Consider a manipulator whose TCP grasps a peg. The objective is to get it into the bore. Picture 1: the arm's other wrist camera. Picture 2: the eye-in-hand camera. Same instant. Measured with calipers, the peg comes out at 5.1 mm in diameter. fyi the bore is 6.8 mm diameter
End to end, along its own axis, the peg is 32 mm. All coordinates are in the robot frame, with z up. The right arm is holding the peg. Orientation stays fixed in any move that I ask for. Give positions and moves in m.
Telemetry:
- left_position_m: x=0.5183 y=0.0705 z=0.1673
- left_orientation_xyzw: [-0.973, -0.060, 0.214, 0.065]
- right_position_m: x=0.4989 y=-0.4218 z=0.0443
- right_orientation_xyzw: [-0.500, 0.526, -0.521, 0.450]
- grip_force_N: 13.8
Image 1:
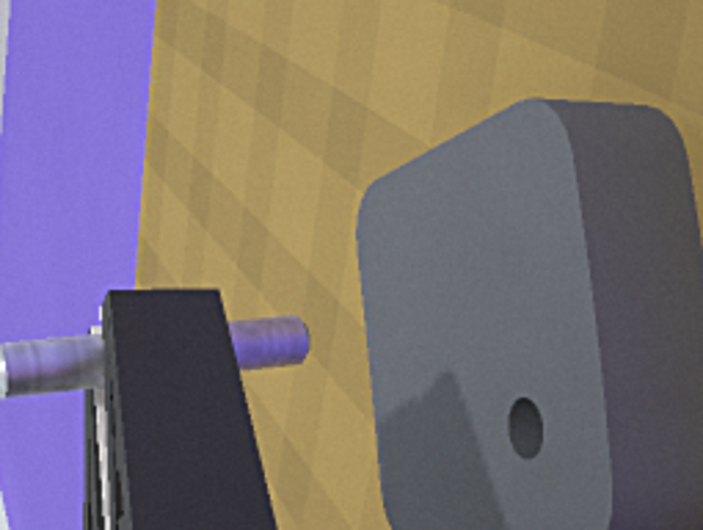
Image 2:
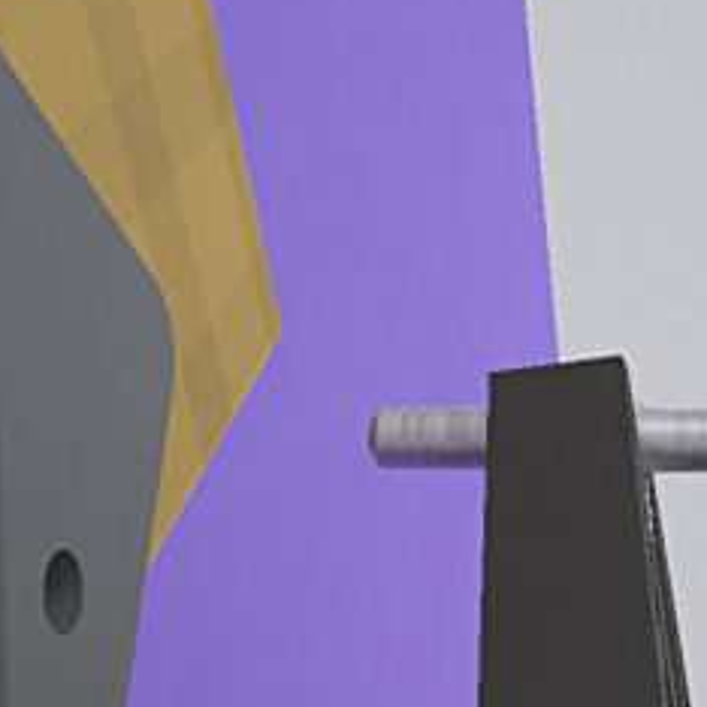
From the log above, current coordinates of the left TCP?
x=0.5183 y=0.0705 z=0.1673

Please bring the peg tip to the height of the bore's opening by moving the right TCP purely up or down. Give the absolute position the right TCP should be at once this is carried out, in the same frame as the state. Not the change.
x=0.4989 y=-0.4218 z=0.0193

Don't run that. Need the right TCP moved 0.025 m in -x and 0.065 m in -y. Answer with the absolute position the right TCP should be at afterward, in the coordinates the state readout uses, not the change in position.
x=0.4739 y=-0.4868 z=0.0443
